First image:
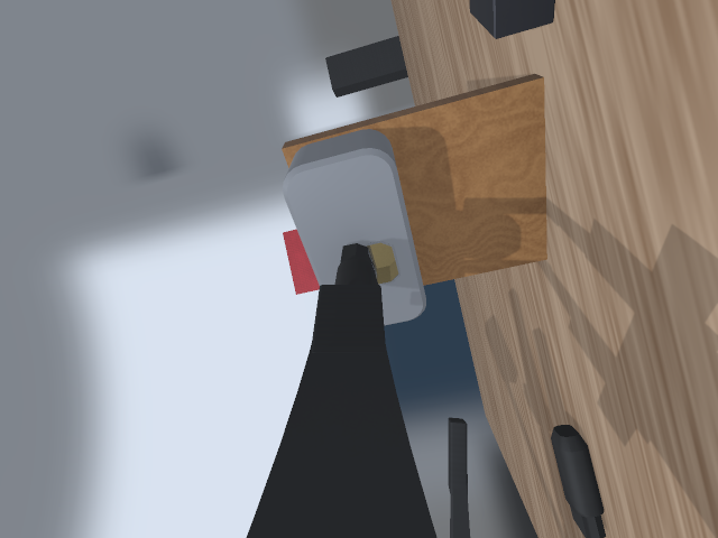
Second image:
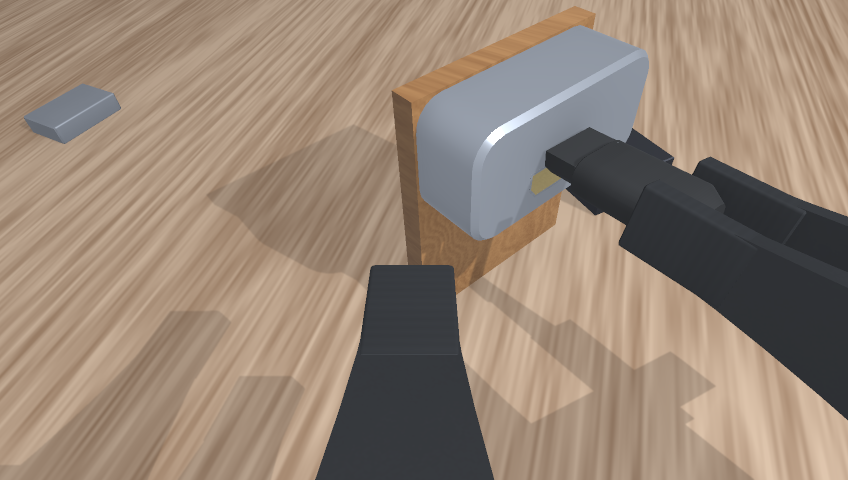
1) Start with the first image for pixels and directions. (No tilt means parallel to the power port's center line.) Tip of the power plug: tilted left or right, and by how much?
Right by 3.7°

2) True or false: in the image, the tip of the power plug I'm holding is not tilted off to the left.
True

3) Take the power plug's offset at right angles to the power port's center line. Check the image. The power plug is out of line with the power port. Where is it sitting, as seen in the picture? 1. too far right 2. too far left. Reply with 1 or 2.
2

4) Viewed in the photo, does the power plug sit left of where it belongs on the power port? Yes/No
Yes

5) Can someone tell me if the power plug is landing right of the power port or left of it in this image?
It's landing left of it.

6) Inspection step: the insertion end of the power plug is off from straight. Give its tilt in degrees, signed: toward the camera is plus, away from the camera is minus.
4.4°

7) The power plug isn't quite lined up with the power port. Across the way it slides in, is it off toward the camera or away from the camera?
toward

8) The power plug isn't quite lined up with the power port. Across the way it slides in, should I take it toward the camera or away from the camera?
away

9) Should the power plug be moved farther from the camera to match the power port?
Yes
